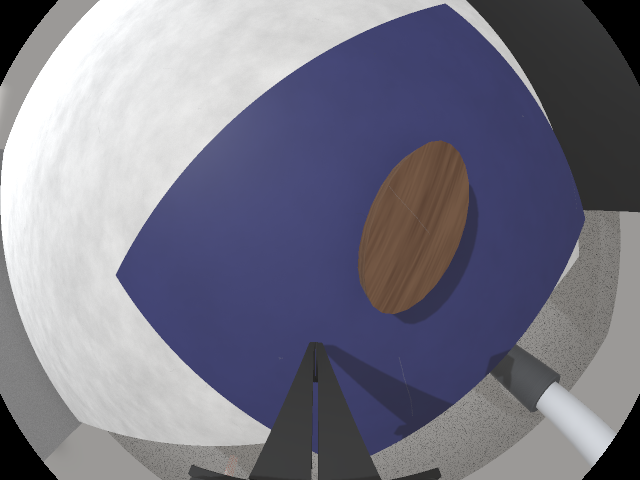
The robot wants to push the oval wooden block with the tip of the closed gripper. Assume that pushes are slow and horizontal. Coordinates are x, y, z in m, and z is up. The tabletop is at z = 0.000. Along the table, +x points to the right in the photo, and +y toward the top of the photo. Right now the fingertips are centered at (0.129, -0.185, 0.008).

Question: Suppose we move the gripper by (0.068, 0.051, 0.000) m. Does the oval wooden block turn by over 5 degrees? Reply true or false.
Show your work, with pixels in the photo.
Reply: The push goes from (315, 343) to (405, 281).
In the photo, it goes mostly right.
The center of mass is at (416, 224).
The push's line passes below the center of mass.
Pushing right, below the center of mass, turns it counterclockwise.
Answer: true
